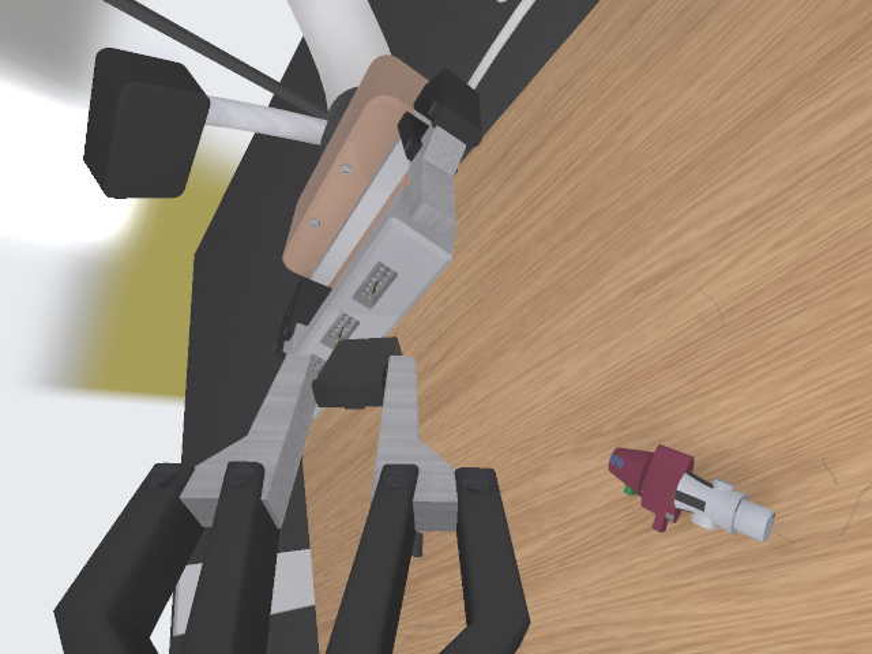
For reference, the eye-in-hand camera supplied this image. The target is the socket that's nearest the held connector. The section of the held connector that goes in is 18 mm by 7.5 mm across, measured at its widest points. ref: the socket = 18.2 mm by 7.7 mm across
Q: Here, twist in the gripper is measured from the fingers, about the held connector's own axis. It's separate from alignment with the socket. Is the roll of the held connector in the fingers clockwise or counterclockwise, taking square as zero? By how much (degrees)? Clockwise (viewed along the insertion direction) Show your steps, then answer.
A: Across its leading end, its midline runs from (342, 349) to (400, 346)
Square in the fingers, that would run from (340, 345) to (401, 351)
So it's rolled about 11° counterclockwise
Answer: 11° counterclockwise
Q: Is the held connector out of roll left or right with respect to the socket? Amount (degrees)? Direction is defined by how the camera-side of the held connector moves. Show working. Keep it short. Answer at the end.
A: Across its leading end, its midline runs from (342, 349) to (400, 346)
Matched to the socket, that would run from (356, 365) to (386, 329)
So it's rolled about 43° right
Answer: 43° right
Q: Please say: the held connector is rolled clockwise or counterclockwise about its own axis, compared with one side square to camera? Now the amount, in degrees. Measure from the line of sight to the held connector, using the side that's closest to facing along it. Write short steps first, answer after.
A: Across its leading end, its midline runs from (342, 349) to (400, 346)
Square to the camera, that would run from (341, 334) to (399, 361)
So it's rolled about 36° counterclockwise
Answer: 36° counterclockwise
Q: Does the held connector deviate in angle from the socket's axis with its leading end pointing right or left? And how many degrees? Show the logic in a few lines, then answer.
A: Leading end at (370, 348)
10 mm back along its center line: (359, 371)
If it were straight, that would be at (363, 372)
The difference has a component of 3.6 px left
At about 3.76 px/mm, that's 3.6 / 3.76 = 1.0 mm
Its rear end leans asin(1.0 / 10) = 6° that way, so its leading end points right
Answer: 6° right
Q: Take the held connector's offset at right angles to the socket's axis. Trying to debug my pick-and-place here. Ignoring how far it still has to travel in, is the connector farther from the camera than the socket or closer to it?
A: Farther
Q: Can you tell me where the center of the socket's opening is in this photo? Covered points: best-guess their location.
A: (374, 286)
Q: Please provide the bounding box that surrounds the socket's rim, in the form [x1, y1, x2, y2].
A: [351, 260, 399, 309]
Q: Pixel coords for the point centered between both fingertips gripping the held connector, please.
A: (353, 372)
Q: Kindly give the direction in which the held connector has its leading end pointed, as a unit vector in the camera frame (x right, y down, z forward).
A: [0.17, -0.57, 0.80]
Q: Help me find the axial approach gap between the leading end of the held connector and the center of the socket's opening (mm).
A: 25.5
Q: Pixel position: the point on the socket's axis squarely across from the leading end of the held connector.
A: (356, 336)
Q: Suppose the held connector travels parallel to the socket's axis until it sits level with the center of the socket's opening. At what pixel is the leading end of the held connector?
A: (386, 297)
